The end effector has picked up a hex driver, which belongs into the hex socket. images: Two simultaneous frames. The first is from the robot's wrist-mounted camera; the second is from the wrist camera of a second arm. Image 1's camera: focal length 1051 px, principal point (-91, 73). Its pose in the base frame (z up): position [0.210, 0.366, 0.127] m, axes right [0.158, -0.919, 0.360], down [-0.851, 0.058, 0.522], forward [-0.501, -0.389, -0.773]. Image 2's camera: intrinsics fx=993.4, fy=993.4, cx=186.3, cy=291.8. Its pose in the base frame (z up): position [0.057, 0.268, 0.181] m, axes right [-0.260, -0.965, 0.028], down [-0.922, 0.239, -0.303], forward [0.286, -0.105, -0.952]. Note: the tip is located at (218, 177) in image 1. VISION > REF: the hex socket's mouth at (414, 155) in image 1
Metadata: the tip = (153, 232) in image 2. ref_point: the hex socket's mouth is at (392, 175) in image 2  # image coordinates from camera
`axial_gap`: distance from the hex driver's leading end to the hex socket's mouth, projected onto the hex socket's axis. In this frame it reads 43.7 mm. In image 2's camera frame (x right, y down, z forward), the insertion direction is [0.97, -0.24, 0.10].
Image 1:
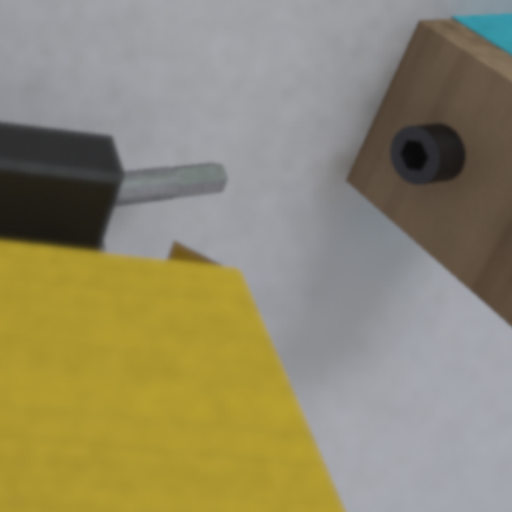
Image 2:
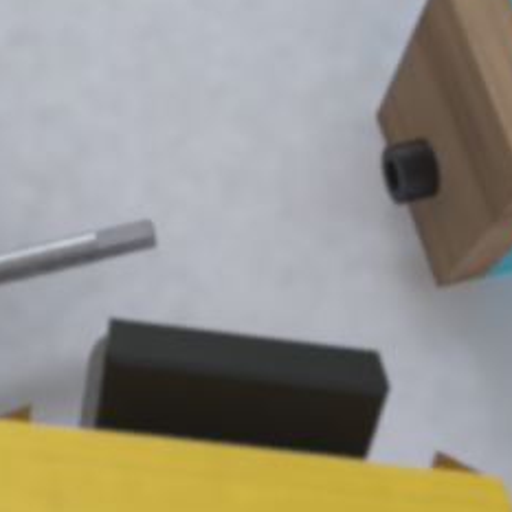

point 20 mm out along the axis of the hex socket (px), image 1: (329, 165)
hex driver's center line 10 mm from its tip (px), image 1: (168, 183)
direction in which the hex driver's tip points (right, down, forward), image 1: [0.92, -0.06, 0.39]
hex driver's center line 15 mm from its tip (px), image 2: (68, 252)
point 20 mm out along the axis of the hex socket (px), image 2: (285, 201)
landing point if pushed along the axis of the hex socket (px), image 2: (392, 175)
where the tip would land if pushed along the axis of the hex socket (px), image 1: (413, 153)
